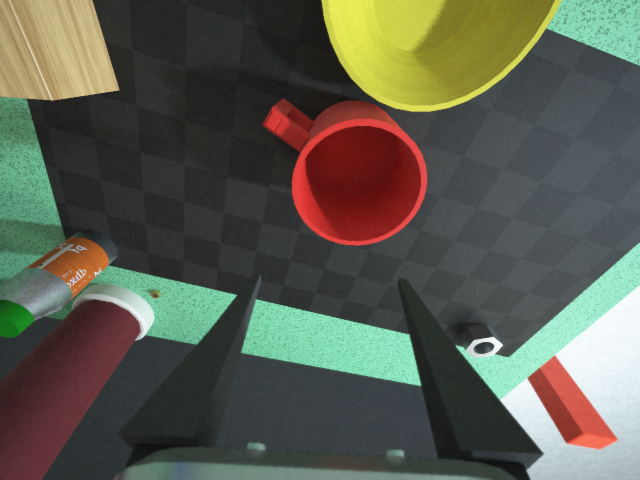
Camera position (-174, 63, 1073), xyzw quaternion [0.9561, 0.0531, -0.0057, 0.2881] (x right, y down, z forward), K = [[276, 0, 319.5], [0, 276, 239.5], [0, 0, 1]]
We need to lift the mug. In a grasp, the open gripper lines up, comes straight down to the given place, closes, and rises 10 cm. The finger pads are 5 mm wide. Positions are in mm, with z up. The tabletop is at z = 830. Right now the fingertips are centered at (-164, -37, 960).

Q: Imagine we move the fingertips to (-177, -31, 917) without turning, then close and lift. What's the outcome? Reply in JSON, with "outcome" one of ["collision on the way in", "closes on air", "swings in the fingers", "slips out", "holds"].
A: {"outcome": "closes on air"}
